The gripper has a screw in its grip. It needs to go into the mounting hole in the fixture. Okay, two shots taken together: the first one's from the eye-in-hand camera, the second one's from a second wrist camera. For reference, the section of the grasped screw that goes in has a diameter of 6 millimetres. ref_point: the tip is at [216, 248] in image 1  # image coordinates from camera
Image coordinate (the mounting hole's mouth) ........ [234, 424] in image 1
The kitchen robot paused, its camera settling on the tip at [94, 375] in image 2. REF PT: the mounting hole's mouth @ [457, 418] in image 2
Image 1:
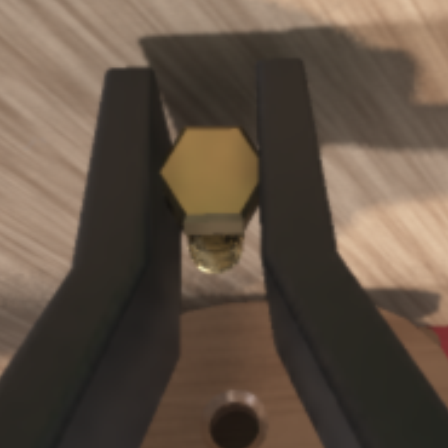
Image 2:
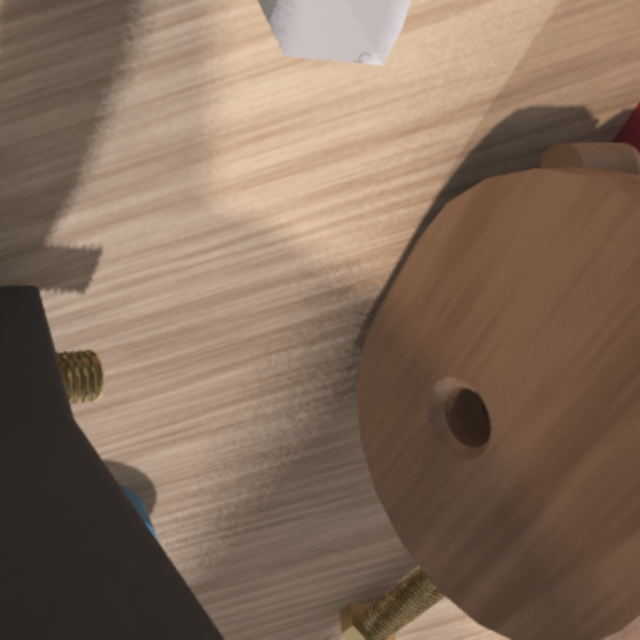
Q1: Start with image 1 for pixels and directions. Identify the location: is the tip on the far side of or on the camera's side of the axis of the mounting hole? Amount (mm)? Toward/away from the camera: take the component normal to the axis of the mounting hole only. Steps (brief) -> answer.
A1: Image 1: tip at [216, 248], mounting hole at [234, 424]
Image 2: tip at [94, 375], mounting hole at [457, 418]
Let g be the gap along the axis, d the offset away from image 1's camera, and s the offset to the right in image 1
s ≈ 1.2 mm
In image 1 it looks 18.4 mm out along the axis: 0.24 g + 0.97 d - 0.01 s = 18.4
In image 2 it looks 34.4 mm out along the axis: 0.77 g + 0.44 d - 0.47 s = 34.4
Solving: g = 40.3 mm, d = 9.0 mm
Final answer: Far side, 9.0 mm
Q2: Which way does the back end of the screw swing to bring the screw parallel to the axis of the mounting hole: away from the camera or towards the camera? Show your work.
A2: Tip at [216, 248]
20 mm back along its center line: [213, 183]
If it were straight, that would be at [204, 169]
The difference has a component of 15.3 px towards the camera
At about 9.7 px/mm, that's 15.3 / 9.7 = 1.6 mm
Its back end leans asin(1.6 / 20) = 5° that way, so its tip points away from the camera
Final answer: Away
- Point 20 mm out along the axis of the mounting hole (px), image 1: [226, 383]
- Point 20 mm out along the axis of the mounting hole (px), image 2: [296, 428]
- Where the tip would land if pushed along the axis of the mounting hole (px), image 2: [411, 358]
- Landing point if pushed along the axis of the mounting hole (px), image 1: [232, 357]
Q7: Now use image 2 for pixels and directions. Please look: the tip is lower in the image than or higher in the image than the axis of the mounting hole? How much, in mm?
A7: Higher, 7.1 mm
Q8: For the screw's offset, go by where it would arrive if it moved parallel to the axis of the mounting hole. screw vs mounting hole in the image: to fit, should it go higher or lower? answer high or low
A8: low
